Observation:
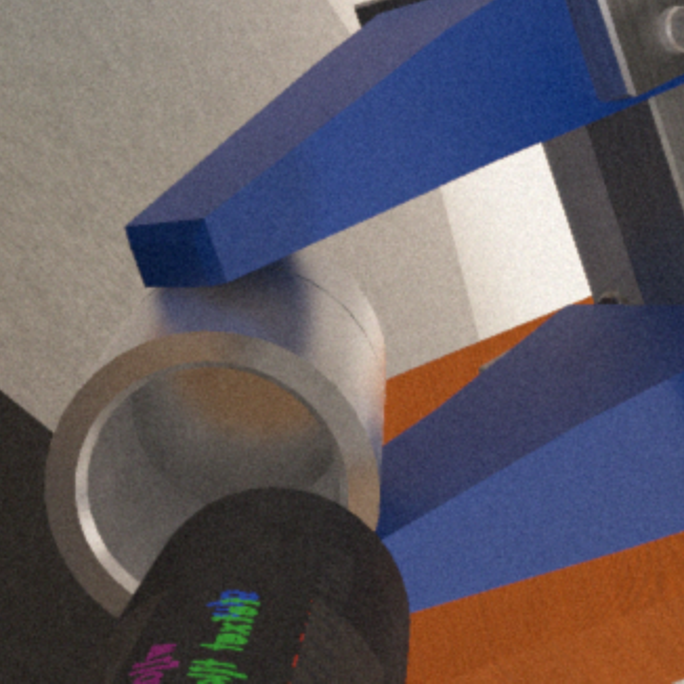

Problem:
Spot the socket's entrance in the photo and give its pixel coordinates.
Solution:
[211, 492]

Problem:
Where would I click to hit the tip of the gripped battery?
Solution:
[276, 618]

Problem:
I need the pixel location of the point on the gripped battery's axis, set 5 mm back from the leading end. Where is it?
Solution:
[266, 648]

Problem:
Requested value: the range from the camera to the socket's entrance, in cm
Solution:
12.1 cm

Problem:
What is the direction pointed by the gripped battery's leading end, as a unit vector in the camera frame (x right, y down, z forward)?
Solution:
[0.05, -0.02, 1.00]

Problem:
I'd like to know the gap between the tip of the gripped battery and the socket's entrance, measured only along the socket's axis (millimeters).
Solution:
21 mm

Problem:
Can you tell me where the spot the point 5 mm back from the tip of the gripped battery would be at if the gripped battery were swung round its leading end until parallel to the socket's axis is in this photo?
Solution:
[269, 658]

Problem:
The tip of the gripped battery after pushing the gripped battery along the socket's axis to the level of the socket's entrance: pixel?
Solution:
[301, 487]

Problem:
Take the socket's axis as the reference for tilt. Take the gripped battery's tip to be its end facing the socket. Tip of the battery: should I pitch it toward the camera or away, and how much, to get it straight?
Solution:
Toward, 7°

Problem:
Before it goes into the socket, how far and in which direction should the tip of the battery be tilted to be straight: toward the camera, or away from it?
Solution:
7° toward the camera

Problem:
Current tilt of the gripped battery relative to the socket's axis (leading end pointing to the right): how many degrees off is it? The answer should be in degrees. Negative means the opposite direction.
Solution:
4

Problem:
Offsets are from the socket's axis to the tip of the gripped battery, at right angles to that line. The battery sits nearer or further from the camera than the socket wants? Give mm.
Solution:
Nearer, 2 mm.

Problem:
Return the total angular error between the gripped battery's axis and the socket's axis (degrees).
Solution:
8 degrees
